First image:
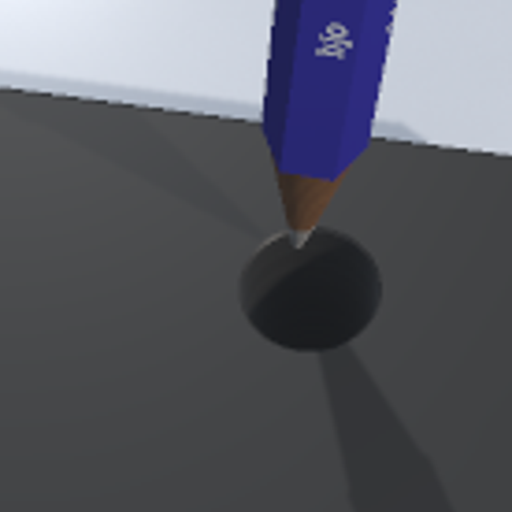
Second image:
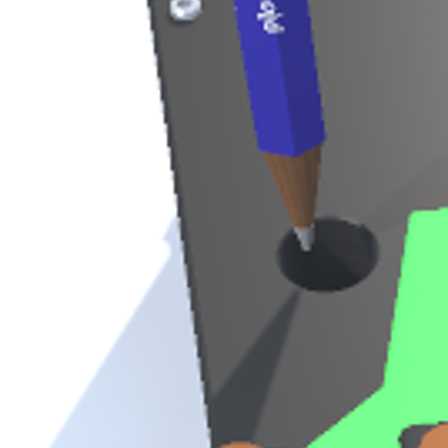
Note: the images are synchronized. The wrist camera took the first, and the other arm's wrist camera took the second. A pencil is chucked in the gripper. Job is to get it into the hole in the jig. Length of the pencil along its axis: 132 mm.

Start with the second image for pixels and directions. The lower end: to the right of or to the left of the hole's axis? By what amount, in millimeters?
left, 2.6 mm
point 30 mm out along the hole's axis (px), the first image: [305, 114]
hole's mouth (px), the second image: [328, 253]
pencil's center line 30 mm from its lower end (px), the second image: [278, 58]
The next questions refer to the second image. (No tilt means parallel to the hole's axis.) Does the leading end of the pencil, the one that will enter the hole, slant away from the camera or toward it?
toward
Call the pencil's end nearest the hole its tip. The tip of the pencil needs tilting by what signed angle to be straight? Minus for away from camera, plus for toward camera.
-5°
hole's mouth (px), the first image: [310, 288]
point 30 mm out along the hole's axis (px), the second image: [309, 81]
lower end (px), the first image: [297, 244]
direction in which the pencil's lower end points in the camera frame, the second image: [0.00, 0.71, 0.70]
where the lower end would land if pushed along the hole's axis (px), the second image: [309, 265]
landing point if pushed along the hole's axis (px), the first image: [298, 261]
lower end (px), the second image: [307, 248]
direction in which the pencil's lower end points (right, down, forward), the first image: [-0.12, 0.49, 0.86]
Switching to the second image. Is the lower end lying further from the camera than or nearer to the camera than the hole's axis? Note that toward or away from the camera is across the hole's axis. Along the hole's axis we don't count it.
nearer
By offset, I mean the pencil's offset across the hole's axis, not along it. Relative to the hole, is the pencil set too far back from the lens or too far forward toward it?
Too far forward toward the lens, 1.8 mm.
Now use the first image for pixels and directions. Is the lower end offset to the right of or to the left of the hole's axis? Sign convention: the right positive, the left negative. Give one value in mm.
-1.0
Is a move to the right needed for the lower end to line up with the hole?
yes
